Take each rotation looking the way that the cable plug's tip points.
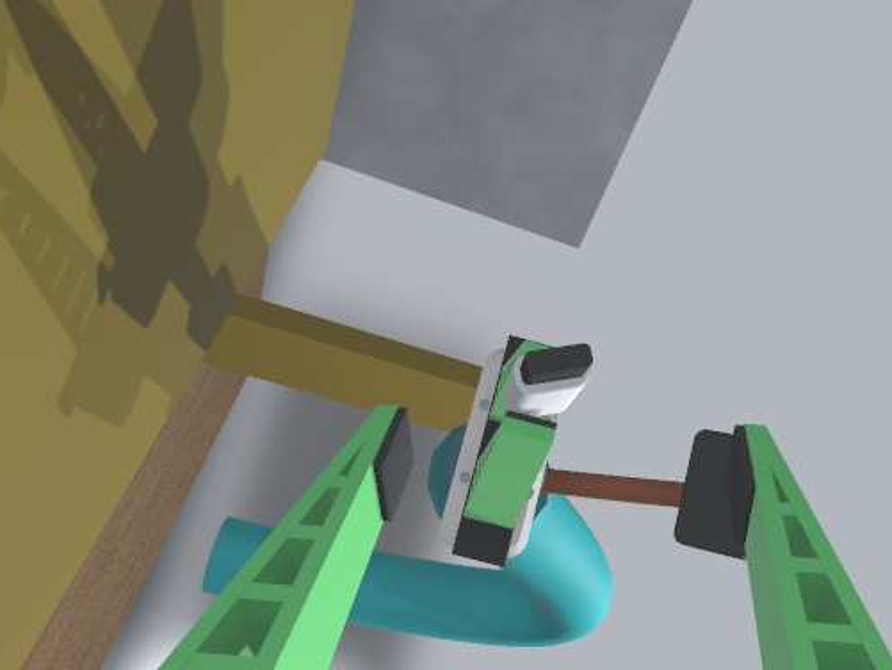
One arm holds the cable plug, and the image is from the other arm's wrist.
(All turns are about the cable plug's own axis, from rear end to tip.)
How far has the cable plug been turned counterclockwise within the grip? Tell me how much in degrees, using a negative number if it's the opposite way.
-24
